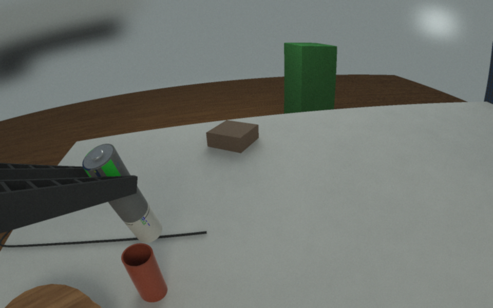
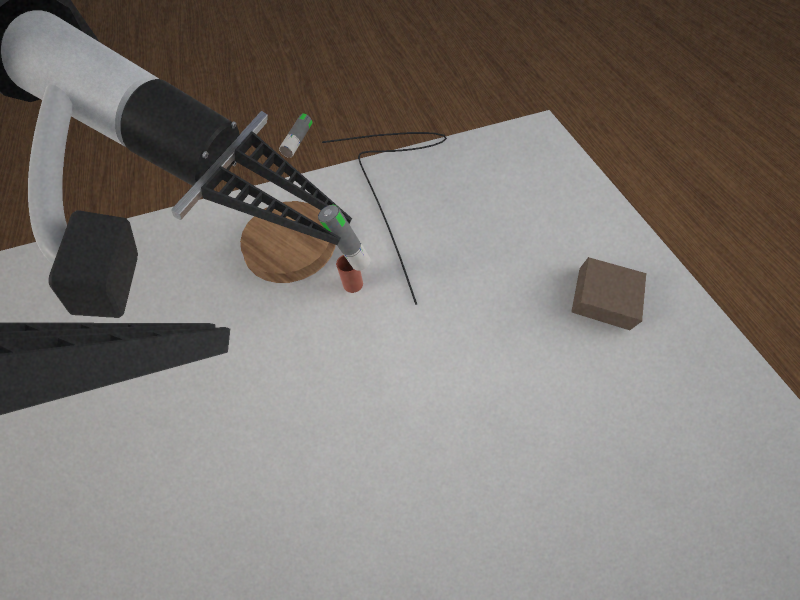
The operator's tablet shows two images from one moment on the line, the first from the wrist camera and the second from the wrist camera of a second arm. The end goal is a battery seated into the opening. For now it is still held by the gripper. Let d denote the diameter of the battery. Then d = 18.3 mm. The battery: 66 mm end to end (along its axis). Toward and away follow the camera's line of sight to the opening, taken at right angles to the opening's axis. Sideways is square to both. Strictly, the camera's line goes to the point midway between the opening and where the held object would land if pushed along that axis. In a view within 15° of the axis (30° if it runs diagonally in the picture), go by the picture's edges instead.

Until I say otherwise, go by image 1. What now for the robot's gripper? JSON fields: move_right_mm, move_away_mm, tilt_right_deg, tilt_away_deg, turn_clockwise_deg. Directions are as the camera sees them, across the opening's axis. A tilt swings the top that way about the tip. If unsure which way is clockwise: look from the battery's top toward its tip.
{"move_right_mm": -13.2, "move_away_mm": -8.2, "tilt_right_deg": 13, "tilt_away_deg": 11, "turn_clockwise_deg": 0}
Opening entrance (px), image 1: (136, 254)
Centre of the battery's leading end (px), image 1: (149, 230)
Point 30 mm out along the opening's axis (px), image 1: (122, 218)
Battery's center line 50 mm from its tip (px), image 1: (111, 177)
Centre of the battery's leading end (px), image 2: (361, 262)
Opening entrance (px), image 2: (347, 263)
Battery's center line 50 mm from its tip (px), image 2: (337, 226)
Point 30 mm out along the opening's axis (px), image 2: (342, 243)
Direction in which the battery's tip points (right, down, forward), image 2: [0.31, 0.50, 0.81]
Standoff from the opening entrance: 8.4 mm
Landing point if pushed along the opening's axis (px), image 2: (362, 267)
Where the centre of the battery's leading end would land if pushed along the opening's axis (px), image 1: (152, 240)
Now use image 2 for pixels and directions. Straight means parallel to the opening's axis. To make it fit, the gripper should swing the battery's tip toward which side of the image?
Left
